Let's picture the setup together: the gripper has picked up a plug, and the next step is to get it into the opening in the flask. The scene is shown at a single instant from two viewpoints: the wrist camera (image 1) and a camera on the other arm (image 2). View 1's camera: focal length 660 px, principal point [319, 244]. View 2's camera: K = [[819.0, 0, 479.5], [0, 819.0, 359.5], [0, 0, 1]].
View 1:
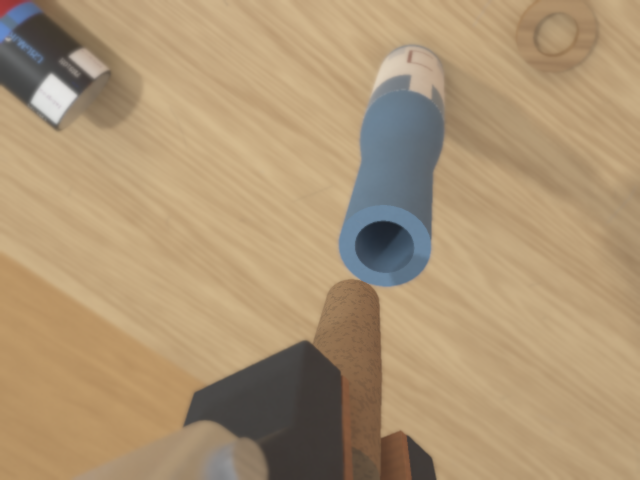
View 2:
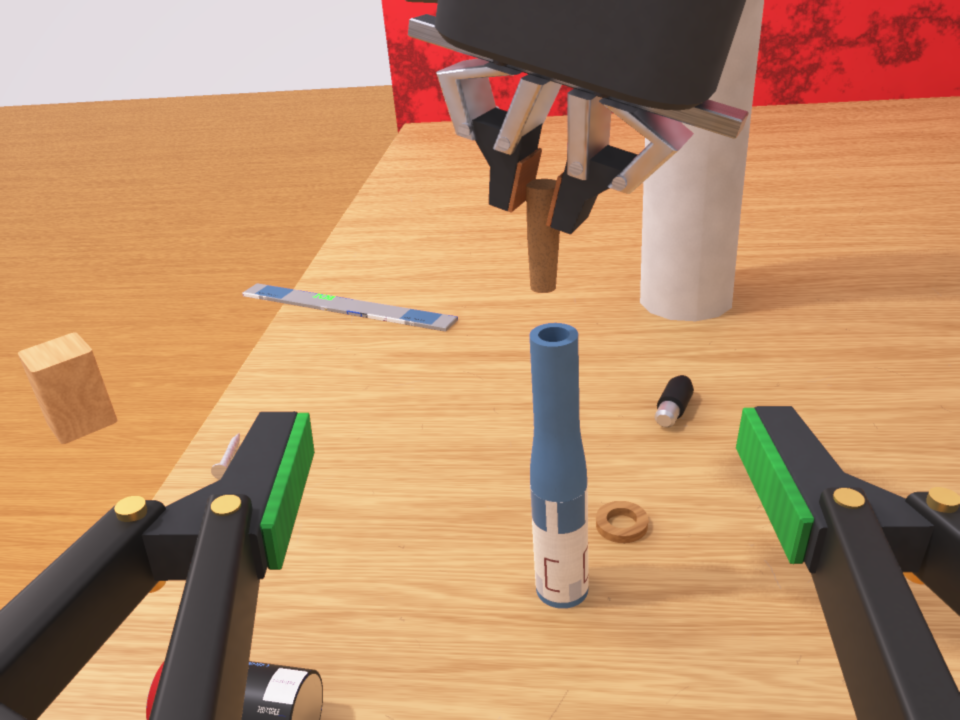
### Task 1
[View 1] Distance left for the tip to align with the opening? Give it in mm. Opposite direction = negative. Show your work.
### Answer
Tip at [352, 302], opening at [384, 247]
Gap along the axis ≈ 21.5 mm
Pushed straight in, it lands at [364, 245]
Its miss has a component of 19.6 px left
Scale that way ≈ 4.84 px/mm
Offset = 19.6 / 4.84 = 4.0 mm
Answer: -4.0
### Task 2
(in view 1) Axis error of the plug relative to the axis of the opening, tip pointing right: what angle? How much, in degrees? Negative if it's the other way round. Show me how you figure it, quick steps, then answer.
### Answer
Tip at [352, 302]
20 mm back along its center line: [343, 374]
If it were straight, that would be at [337, 373]
The difference has a component of 6.0 px right
At about 6.54 px/mm, that's 6.0 / 6.54 = 0.9 mm
Its tail end leans asin(0.9 / 20) = 3° that way, so its tip points left
Answer: -3
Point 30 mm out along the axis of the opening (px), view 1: [370, 332]
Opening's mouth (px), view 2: [553, 334]
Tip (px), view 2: [543, 287]
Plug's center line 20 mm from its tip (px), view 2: [543, 237]
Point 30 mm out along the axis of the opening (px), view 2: [551, 264]
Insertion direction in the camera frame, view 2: [0.07, 0.86, 0.51]
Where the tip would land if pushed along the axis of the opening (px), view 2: [545, 337]
